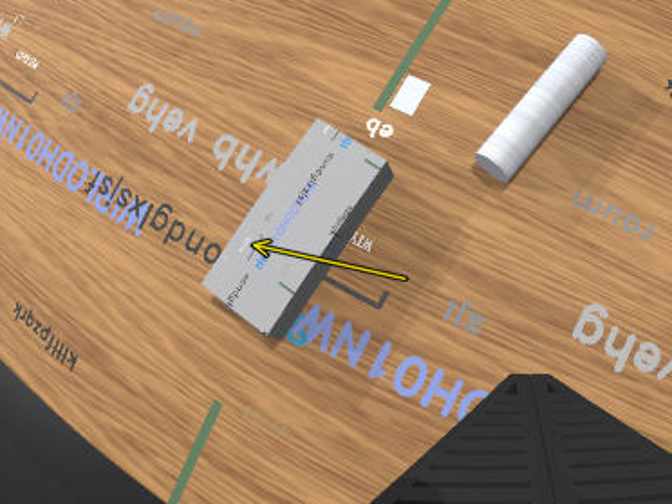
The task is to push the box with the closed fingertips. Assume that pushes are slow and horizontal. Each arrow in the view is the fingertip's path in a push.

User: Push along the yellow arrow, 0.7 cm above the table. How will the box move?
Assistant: It slides, and turns clockwise by about 45° (seen from above).
